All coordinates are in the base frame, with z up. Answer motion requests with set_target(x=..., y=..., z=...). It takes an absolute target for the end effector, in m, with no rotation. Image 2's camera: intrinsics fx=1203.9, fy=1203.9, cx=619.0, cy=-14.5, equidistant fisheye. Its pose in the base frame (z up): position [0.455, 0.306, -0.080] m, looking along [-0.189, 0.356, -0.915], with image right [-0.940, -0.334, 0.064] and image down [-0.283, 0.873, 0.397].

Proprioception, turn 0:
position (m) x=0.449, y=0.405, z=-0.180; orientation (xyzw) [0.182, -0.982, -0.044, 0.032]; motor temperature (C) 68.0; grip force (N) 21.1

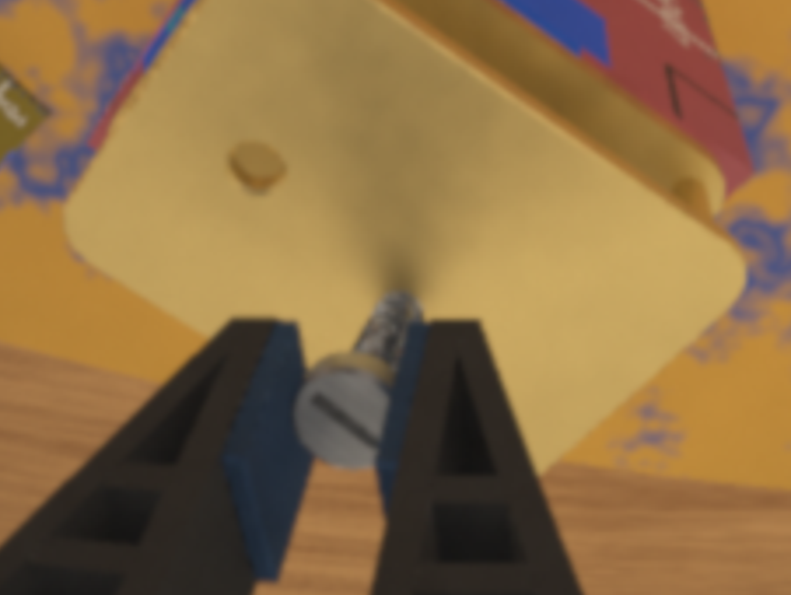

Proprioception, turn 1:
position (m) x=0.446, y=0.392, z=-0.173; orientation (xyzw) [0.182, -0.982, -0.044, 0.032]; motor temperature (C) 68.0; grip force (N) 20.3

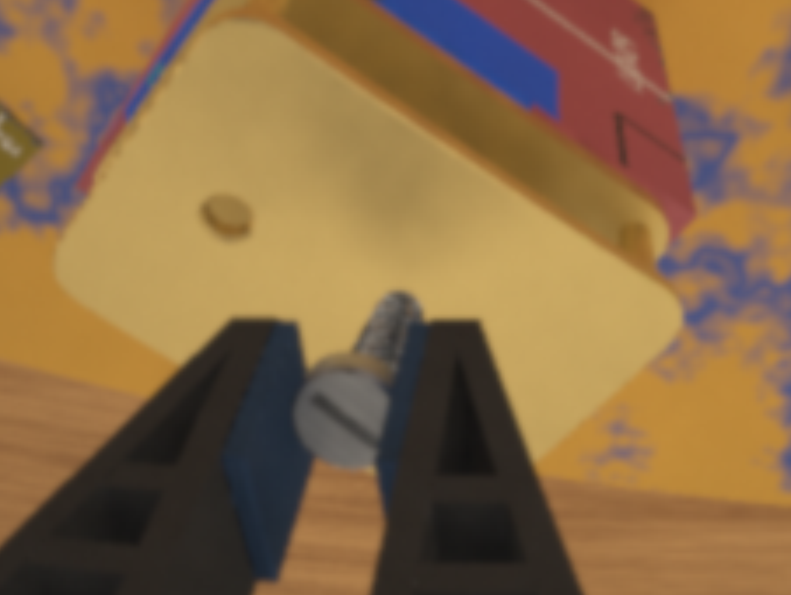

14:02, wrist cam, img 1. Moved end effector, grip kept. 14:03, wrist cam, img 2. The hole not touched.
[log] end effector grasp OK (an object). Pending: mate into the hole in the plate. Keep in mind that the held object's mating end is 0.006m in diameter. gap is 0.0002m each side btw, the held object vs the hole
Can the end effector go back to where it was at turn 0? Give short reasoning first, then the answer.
Now at x=0.446, y=0.392, z=-0.173
Move by x=0.003, y=0.013, z=-0.007
x: 0.446 + 0.003 = 0.449
y: 0.392 + 0.013 = 0.405
z: -0.173 - 0.007 = -0.180
Answer: set_target(x=0.449, y=0.405, z=-0.180)
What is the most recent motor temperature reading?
68.0 C
